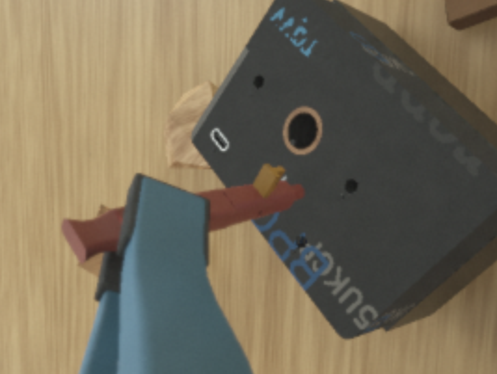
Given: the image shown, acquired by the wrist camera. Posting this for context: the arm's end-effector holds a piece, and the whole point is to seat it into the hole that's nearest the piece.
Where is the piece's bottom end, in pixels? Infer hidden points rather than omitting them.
(299, 191)
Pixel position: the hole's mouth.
(351, 185)
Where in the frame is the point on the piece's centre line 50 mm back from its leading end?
(151, 223)
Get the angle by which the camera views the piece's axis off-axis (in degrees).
43°
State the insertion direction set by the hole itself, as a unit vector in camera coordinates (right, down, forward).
[0.67, -0.08, 0.73]
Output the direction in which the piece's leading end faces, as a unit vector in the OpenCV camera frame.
[0.76, -0.23, 0.61]
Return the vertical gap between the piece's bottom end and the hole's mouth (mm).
28 mm
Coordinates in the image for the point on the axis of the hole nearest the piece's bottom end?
(301, 184)
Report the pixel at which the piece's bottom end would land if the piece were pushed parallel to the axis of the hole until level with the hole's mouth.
(348, 192)
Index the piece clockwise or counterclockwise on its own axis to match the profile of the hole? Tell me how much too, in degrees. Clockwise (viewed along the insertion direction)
Can't tell exactly from this view: somewhere between 6° clockwise and 28° counterclockwise. I'd look again from closer, or from another side.
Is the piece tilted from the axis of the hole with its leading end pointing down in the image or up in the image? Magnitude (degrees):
up, 9°
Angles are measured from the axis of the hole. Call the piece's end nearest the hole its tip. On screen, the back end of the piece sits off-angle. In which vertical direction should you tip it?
Up
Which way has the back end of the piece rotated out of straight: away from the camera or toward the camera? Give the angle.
Away from the camera, 8°
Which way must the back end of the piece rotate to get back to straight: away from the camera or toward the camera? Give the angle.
Toward the camera, 8°
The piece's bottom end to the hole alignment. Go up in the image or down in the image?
up
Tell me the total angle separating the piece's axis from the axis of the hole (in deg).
12°
